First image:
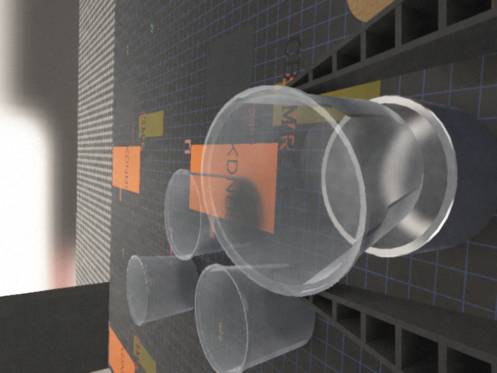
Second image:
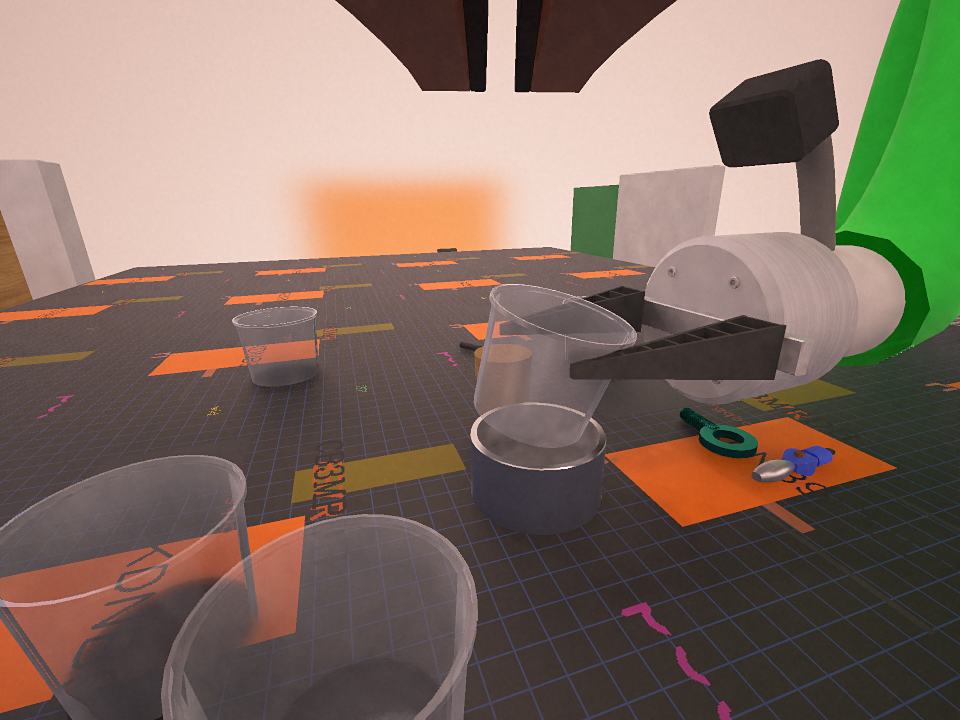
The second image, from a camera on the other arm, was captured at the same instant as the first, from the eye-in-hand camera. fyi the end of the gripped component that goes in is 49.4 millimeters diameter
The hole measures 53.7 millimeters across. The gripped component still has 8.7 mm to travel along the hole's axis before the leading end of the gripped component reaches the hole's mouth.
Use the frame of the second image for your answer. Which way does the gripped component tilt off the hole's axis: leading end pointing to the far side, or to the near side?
far side
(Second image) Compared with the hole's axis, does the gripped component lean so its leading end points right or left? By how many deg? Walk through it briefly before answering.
Leading end at (528, 411)
30 mm back along its center line: (549, 351)
If it were straight, that would be at (529, 347)
The difference has a component of 19.5 px right
At about 2.44 px/mm, that's 19.5 / 2.44 = 8.0 mm
Its tail end leans asin(8.0 / 30) = 15° that way, so its leading end points left
=> 15° left
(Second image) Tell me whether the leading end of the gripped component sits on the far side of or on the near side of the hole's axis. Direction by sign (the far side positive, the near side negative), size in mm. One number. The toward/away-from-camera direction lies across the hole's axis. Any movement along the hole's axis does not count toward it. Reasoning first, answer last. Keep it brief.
The second image: leading end at (528, 411), hole at (537, 430)
The first image: leading end at (354, 168), hole at (376, 176)
Let g be the gap along the axis, d the offset away from the second image's camera, and s the offset to the right in the second image
s ≈ -4.2 mm
In the second image it looks 8.0 mm out along the axis: 0.88 g + 0.48 d + 0.01 s = 8.0
In the first image it looks -2.8 mm across the axis (down is positive): -0.89 d + 0.46 s = -2.8
Solving: g = 8.6 mm, d = 1.0 mm
=> 1.0
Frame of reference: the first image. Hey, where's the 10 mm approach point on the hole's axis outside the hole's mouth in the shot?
(358, 175)
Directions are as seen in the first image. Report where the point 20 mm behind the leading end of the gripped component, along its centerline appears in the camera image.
(324, 177)
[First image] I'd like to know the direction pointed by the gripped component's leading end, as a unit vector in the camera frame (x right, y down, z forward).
[0.69, -0.18, 0.70]
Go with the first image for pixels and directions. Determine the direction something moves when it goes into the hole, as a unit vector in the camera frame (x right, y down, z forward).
[0.84, 0.00, 0.55]
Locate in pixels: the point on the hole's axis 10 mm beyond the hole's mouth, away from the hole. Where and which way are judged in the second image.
(537, 410)
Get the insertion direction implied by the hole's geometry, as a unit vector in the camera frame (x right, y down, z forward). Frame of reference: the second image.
[0.02, 0.94, 0.34]
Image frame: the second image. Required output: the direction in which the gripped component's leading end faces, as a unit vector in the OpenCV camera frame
[-0.24, 0.88, 0.42]
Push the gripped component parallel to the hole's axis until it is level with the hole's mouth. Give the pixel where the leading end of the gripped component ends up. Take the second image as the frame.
(527, 429)
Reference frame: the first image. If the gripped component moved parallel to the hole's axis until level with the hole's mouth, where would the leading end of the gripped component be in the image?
(370, 168)
